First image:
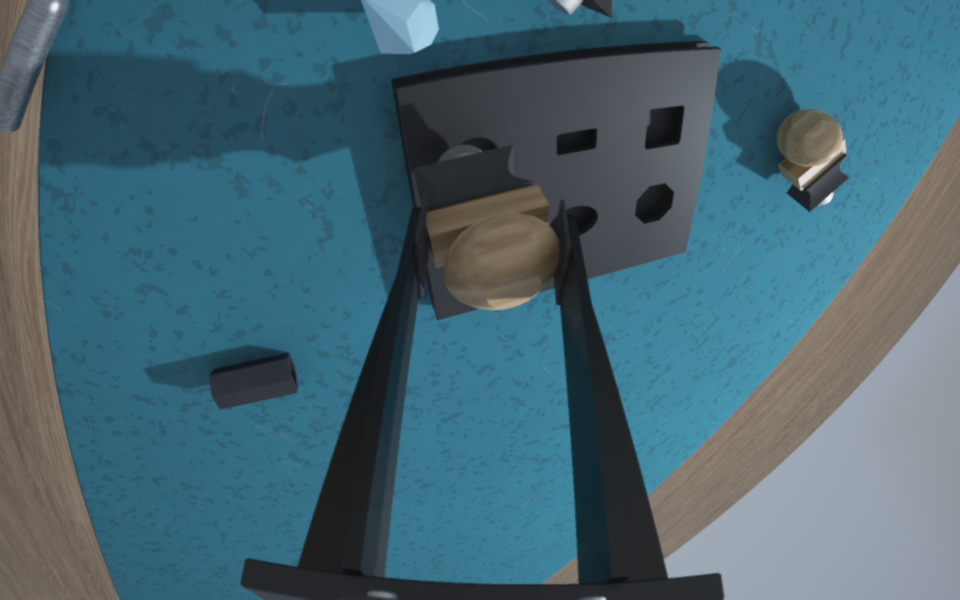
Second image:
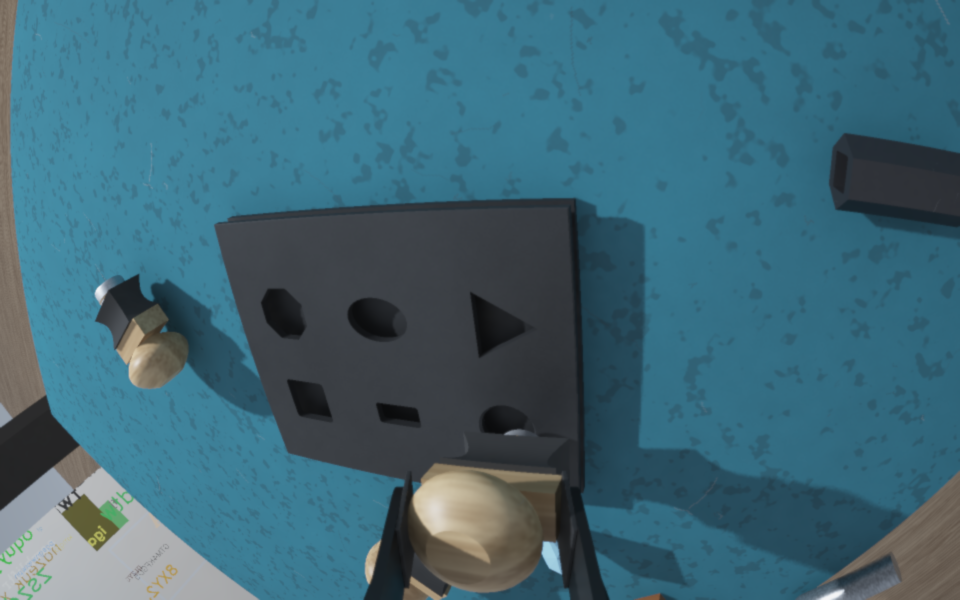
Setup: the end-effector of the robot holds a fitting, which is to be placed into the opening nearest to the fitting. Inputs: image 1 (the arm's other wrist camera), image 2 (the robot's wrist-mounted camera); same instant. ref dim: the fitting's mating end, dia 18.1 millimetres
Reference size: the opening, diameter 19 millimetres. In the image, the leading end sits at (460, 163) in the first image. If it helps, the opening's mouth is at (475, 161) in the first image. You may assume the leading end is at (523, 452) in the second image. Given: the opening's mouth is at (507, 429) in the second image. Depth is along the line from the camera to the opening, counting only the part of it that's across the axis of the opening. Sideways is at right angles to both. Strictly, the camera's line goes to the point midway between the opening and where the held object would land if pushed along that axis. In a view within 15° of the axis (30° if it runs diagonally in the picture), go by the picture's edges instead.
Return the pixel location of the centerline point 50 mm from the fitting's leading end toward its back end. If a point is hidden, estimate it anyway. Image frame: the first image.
(504, 268)
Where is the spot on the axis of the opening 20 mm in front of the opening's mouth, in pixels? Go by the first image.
(491, 186)
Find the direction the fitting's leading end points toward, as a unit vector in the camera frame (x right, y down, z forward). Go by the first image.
[-0.30, -0.79, 0.53]
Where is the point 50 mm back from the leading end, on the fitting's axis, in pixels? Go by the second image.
(470, 538)
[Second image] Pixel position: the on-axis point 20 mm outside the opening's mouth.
(488, 467)
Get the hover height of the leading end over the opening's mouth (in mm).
6.3 mm
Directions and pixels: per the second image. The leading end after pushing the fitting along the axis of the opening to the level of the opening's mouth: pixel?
(527, 441)
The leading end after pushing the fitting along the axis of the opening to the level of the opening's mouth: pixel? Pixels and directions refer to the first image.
(455, 156)
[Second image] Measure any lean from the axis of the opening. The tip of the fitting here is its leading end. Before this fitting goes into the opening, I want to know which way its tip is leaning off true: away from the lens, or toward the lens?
Away from the lens
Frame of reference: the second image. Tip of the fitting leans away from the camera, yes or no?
Yes
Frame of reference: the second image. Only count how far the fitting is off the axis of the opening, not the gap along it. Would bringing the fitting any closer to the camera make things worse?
No
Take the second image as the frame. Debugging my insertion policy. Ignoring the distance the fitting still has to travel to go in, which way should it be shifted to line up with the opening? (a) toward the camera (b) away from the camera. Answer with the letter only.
a
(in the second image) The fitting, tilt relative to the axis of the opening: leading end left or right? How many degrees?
Right, 4.6°
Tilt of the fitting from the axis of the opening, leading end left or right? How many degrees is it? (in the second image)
Right, 4.6°
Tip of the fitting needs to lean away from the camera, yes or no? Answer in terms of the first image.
Yes
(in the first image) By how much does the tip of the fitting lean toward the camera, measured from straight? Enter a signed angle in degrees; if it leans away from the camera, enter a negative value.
12.1°
